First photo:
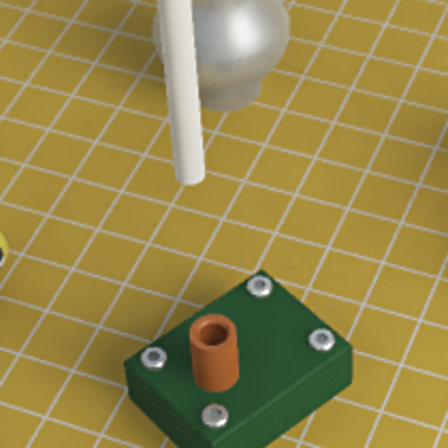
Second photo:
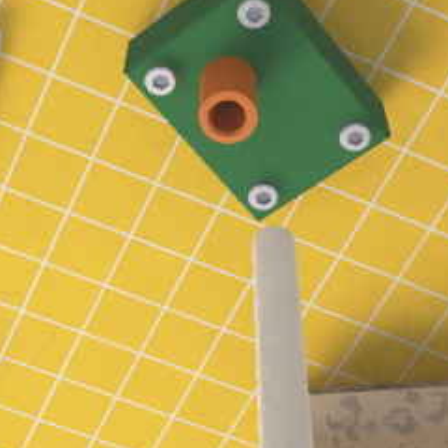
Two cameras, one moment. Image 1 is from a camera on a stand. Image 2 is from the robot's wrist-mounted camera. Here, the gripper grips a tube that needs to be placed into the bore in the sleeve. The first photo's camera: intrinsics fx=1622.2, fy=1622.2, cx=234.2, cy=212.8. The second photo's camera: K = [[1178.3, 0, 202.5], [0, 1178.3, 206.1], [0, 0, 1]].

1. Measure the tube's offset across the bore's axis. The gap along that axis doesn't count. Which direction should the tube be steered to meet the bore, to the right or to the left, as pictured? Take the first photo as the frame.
It should be steered to the right.
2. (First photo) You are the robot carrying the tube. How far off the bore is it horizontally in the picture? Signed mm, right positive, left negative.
-1.9 mm
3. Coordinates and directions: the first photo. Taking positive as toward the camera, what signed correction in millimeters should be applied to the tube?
+7.2 mm
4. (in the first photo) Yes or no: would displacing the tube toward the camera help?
Yes
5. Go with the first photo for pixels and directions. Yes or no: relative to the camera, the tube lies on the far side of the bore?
Yes
